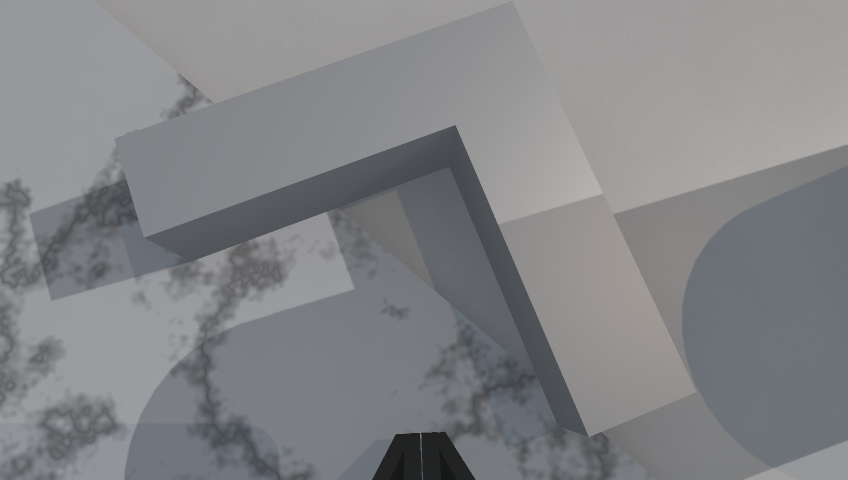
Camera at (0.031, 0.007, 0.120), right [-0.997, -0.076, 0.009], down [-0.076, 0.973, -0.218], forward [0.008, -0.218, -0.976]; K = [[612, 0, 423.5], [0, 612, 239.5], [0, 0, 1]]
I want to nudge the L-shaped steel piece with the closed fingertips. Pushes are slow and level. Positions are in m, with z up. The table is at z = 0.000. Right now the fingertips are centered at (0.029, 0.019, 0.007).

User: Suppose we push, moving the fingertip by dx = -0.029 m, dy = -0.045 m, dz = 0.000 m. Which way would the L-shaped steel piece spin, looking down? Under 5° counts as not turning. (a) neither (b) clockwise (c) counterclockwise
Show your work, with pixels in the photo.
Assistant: The push goes from (421, 448) to (590, 213).
In the photo, it goes mostly up.
The center of mass is at (432, 190). Projected to the push's height, it's at (432, 195).
The push's line passes right of the center of mass.
Pushing up, right of the center of mass, turns it counterclockwise.
Answer: c
